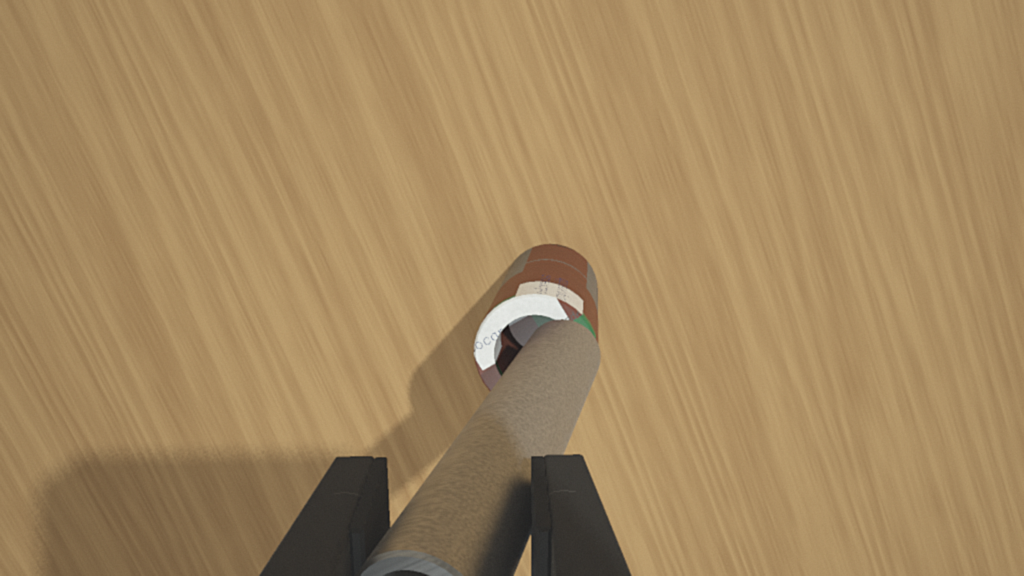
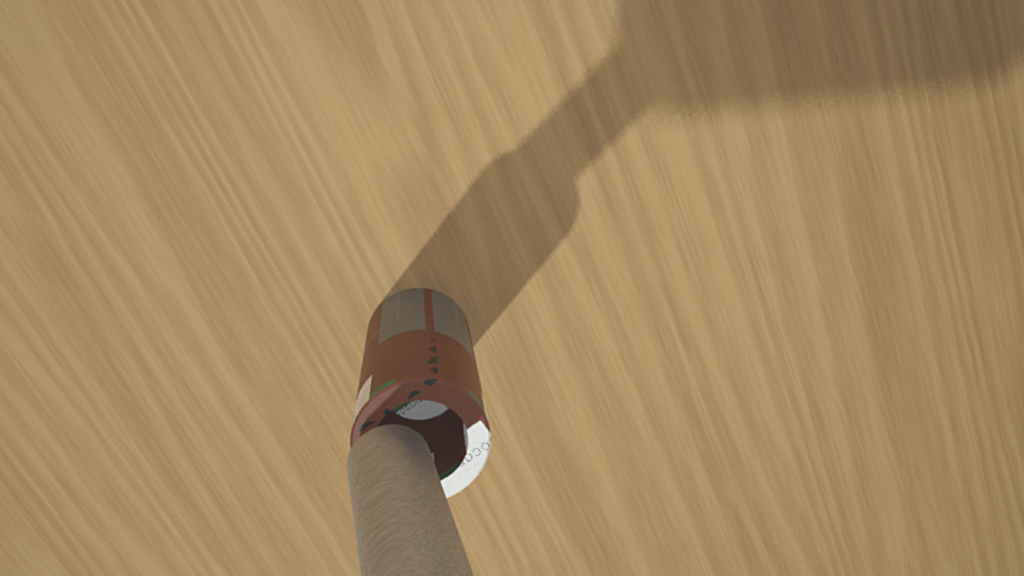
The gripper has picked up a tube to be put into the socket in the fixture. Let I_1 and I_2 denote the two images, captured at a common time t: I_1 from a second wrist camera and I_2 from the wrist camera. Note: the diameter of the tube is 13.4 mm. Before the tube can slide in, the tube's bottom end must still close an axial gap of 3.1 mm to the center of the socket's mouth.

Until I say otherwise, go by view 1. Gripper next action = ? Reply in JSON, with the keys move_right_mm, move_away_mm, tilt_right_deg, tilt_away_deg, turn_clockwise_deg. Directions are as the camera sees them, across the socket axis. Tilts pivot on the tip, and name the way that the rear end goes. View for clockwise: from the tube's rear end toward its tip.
{"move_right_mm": -5.0, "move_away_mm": 2.1, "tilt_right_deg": 8, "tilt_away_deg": -2, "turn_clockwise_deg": 0}
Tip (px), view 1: (563, 354)
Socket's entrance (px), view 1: (535, 355)
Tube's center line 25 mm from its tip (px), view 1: (532, 409)
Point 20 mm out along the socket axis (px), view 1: (526, 396)
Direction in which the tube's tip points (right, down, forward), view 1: [0.25, -0.25, 0.94]
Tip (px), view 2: (389, 462)
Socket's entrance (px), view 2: (421, 443)
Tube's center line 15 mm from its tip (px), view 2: (401, 513)
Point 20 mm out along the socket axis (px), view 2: (422, 513)
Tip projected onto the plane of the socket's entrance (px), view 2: (389, 453)
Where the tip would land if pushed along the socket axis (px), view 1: (564, 349)
